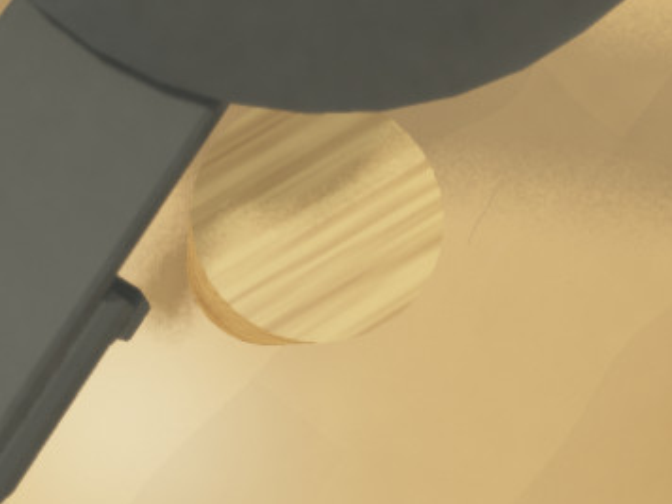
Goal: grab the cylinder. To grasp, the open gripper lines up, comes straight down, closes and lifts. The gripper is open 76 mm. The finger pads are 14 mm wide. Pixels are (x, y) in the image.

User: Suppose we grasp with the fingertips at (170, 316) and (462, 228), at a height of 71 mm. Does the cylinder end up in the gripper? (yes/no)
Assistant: yes
